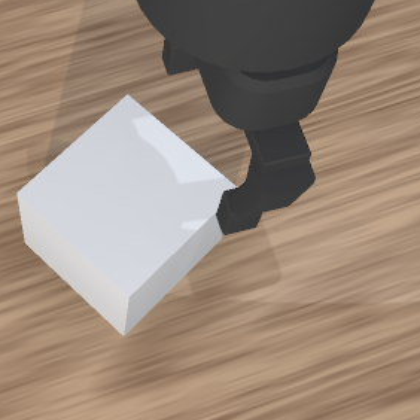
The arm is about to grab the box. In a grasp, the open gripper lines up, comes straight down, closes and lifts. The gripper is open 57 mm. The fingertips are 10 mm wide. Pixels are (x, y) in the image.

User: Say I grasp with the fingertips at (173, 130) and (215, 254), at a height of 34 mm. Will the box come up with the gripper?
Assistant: No.
